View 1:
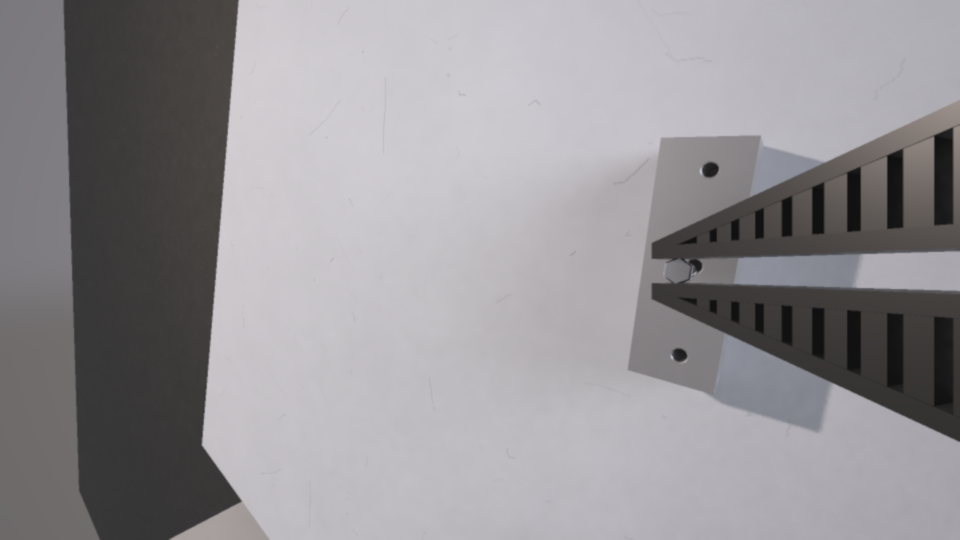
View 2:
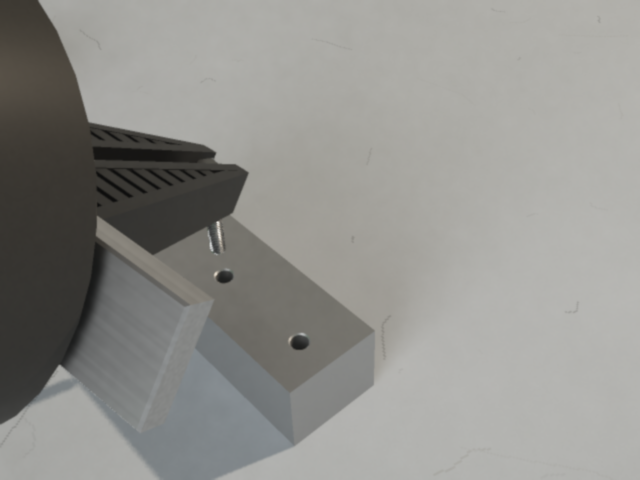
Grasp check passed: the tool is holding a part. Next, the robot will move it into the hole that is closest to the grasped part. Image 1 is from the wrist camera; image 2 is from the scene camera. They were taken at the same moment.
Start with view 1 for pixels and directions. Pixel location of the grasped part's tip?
(689, 271)
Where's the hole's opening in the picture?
(694, 266)
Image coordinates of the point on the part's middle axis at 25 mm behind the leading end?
(679, 271)
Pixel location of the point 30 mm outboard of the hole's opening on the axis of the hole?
(675, 276)
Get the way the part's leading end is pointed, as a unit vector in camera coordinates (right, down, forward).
[0.54, 0.00, 0.84]
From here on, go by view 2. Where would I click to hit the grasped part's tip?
(218, 249)
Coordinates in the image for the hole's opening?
(224, 275)
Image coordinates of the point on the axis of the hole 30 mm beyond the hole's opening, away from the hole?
(210, 189)
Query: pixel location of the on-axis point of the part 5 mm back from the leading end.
(216, 236)
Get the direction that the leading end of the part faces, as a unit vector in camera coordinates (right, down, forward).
[0.00, 0.65, 0.76]
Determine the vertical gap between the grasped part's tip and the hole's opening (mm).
9.7 mm
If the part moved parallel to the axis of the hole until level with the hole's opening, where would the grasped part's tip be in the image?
(222, 275)
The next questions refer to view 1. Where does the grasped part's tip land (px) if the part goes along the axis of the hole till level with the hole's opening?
(694, 268)
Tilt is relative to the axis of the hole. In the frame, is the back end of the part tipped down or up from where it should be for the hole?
up
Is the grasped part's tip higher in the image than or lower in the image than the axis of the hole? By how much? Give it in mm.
lower, 0.6 mm
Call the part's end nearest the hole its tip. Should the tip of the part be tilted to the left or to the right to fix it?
The tip should be tilted to the right.
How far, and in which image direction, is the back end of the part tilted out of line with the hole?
3° to the right
